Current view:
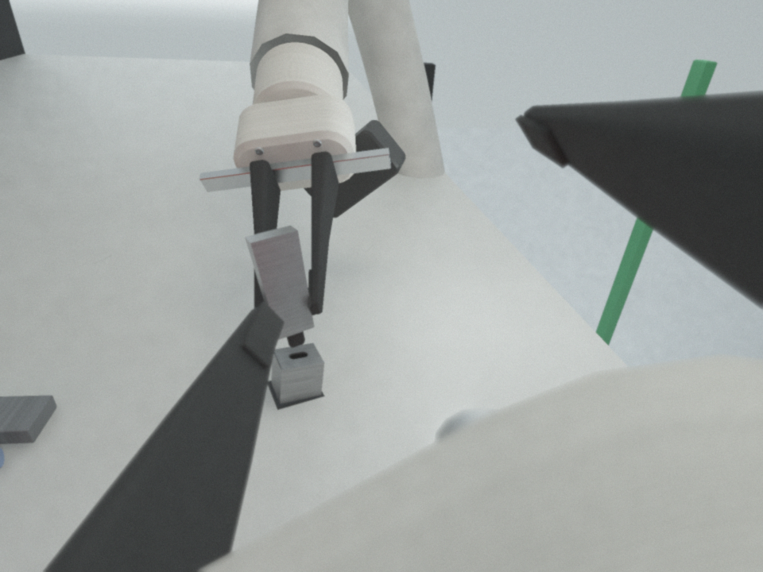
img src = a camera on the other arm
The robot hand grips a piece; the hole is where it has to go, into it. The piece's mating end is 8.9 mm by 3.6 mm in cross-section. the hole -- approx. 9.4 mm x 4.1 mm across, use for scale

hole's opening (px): (298, 355)
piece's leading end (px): (297, 344)
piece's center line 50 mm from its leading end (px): (276, 253)
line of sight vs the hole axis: 52°
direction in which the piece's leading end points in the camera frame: [0.13, 0.90, 0.41]
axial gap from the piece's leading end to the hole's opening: 10.4 mm
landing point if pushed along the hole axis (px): (296, 360)
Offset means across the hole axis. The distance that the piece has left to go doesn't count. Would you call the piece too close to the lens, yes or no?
Yes
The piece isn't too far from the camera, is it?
No, it isn't.
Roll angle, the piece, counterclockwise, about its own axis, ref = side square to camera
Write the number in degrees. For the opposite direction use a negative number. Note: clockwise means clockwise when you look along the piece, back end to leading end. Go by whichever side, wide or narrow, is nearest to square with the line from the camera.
11
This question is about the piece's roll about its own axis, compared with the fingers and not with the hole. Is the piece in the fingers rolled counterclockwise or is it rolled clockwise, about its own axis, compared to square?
counterclockwise
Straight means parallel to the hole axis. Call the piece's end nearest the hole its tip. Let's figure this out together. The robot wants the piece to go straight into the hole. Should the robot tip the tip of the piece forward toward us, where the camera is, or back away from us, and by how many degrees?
Back away from us, 7 degrees.
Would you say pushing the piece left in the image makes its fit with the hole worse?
Yes
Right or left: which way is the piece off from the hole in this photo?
It's off to the left.
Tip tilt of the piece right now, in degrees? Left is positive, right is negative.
-15°
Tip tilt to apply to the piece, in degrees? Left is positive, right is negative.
+15°
